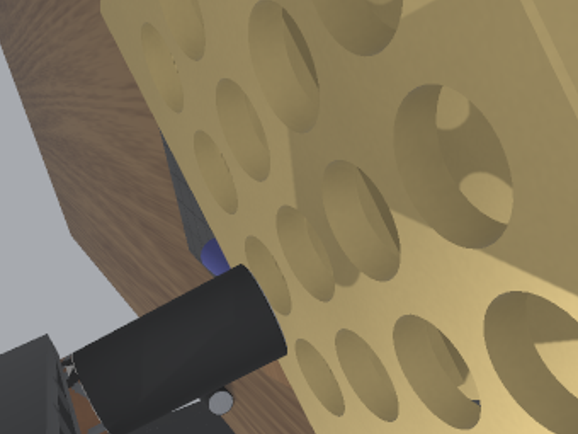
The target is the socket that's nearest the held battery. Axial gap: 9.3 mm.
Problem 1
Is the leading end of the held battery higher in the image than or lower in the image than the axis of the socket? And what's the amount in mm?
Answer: lower, 4.2 mm
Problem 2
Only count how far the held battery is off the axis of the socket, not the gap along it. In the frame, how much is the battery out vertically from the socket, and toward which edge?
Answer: 4.2 mm, toward the bottom edge
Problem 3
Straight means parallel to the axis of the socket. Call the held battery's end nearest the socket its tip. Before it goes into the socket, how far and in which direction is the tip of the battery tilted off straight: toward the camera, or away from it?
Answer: 9° toward the camera
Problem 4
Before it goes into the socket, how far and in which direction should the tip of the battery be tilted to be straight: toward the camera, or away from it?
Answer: 9° away from the camera
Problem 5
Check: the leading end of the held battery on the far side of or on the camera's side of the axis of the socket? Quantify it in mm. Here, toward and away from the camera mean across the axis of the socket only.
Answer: camera's side, 3.3 mm
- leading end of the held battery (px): (265, 308)
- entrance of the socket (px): (304, 254)
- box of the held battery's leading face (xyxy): [242, 262, 289, 353]
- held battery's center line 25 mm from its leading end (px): (107, 389)
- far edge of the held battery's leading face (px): (260, 310)
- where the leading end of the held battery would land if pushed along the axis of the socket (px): (325, 276)
